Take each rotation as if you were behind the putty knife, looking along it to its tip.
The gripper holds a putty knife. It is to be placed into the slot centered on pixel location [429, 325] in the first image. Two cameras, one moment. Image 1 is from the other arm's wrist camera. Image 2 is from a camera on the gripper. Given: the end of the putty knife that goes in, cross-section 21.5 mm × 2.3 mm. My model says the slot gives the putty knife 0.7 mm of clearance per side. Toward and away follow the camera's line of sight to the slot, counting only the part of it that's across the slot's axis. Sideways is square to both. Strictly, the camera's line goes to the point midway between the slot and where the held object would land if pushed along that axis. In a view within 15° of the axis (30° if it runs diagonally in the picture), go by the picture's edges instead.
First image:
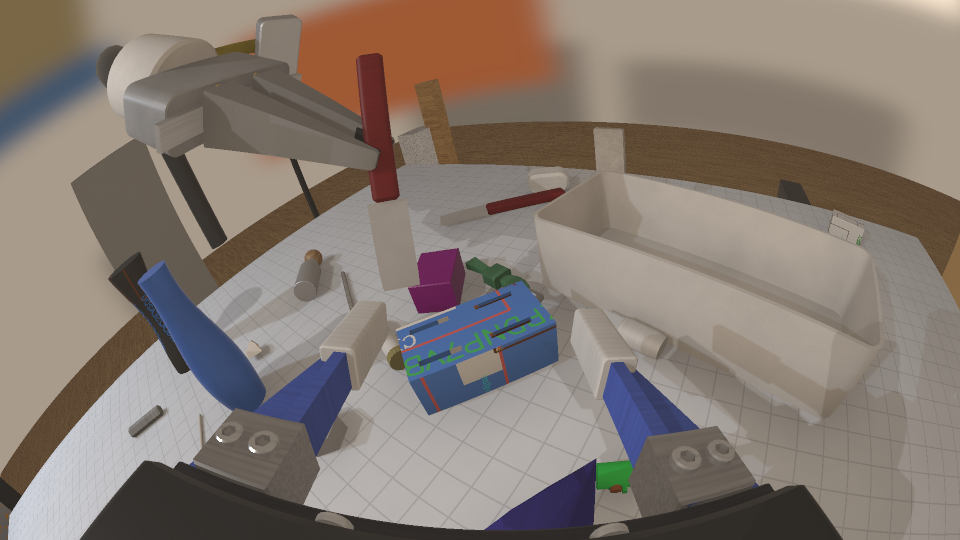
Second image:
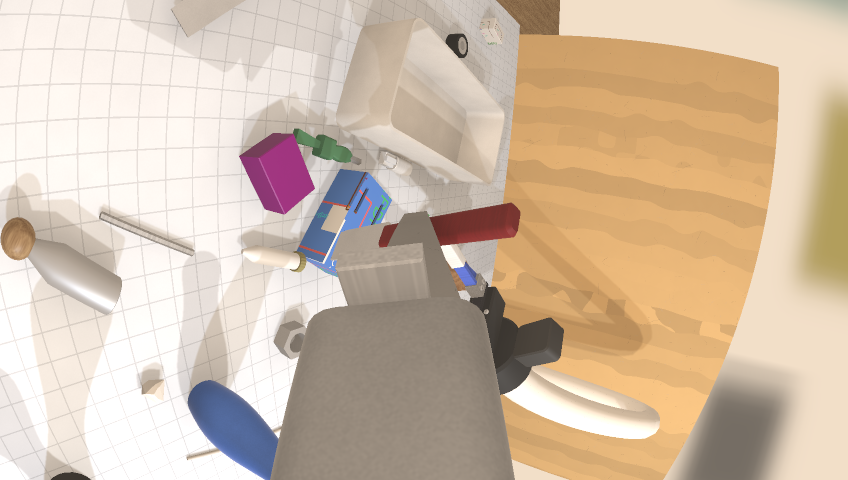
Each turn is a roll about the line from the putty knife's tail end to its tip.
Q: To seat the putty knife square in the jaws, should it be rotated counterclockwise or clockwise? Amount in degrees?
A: 30° clockwise

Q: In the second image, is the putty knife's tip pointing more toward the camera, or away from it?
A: away
